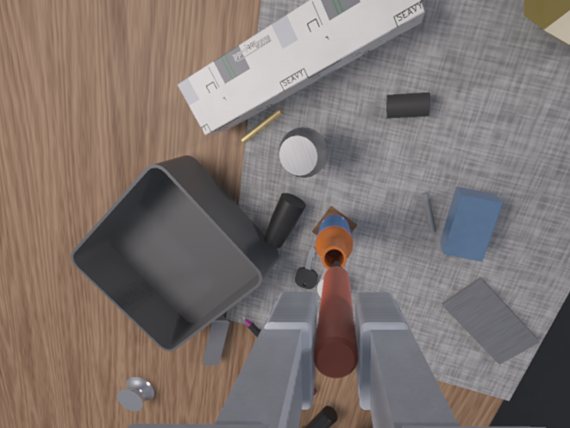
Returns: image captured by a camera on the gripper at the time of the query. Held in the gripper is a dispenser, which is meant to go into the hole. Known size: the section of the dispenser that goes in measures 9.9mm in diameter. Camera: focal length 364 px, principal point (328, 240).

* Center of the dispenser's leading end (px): (336, 262)
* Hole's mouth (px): (334, 258)
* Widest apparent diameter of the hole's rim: 20 px
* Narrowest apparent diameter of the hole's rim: 19 px
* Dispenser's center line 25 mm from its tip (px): (336, 276)
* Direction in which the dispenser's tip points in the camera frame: [0.02, -0.18, 0.98]
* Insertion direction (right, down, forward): [0.02, -0.16, 0.99]
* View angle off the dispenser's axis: 14 degrees
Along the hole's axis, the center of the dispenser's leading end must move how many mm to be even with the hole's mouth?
Unclear from nearly end-on: about 0 to 16 mm. A side view would help.
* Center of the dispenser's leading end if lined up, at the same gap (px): (333, 262)
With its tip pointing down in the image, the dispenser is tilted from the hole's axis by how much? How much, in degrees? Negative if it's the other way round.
-1
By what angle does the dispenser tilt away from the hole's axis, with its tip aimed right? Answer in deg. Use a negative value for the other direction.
0
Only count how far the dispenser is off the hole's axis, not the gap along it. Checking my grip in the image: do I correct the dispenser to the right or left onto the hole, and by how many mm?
Left, 1.3 mm
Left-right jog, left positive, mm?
1.3 mm
